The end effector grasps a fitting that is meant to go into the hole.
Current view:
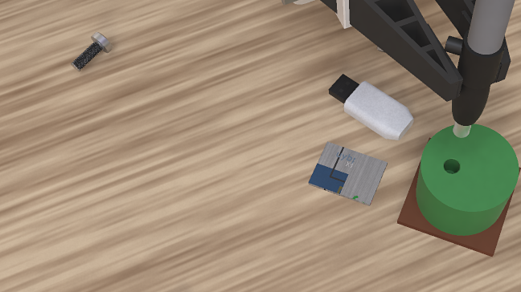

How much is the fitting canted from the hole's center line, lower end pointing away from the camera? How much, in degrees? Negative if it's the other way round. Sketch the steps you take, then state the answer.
Lower end at (460, 132)
50 mm back along its center line: (482, 49)
If it were straight, that would be at (482, 56)
The difference has a component of 7.1 px away from the camera
At about 2.65 px/mm, that's 7.1 / 2.65 = 2.7 mm
Its tail end leans asin(2.7 / 50) = 3° that way, so its lower end points toward the camera
So: -3
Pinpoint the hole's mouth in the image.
(451, 165)
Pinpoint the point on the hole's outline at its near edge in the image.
(449, 172)
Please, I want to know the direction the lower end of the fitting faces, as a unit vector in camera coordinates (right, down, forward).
[0.00, 0.43, 0.90]
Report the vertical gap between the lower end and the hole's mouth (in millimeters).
30.0 mm
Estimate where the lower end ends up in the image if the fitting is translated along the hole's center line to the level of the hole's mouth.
(451, 165)
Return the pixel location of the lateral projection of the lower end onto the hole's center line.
(461, 132)
